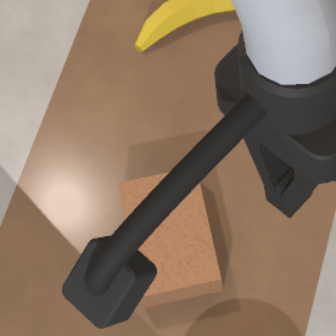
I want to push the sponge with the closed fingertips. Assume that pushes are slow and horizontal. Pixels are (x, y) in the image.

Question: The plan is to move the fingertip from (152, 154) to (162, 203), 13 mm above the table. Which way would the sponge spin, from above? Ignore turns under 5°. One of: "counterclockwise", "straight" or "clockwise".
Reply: straight
